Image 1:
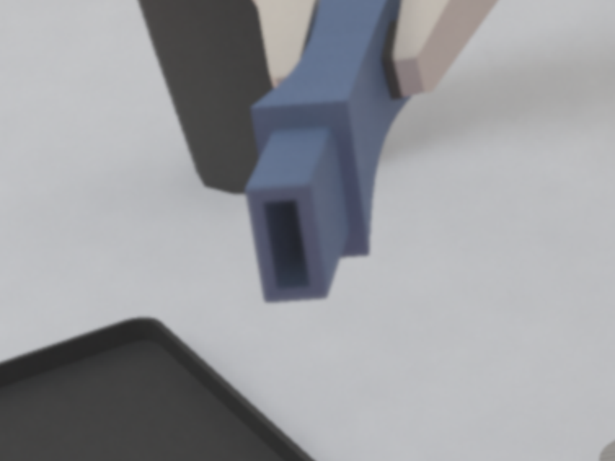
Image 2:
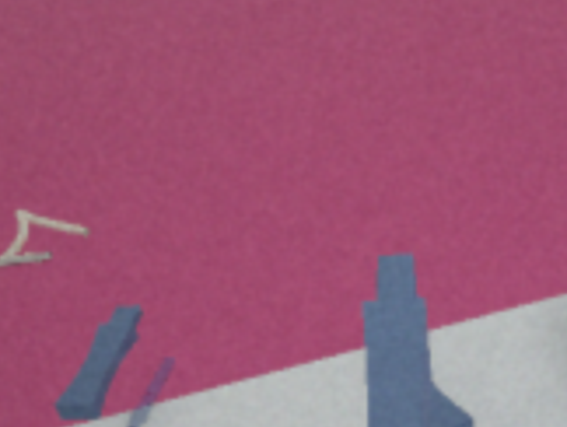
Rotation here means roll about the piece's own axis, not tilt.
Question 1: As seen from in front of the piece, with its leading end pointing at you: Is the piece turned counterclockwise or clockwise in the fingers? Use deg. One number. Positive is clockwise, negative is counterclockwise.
4
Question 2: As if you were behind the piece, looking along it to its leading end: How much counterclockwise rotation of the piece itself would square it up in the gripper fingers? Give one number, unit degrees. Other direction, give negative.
-4
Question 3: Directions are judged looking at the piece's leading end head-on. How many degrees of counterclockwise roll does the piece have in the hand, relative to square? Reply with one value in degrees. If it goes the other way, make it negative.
-4
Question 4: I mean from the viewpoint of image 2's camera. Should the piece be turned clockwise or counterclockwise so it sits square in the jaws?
Clockwise
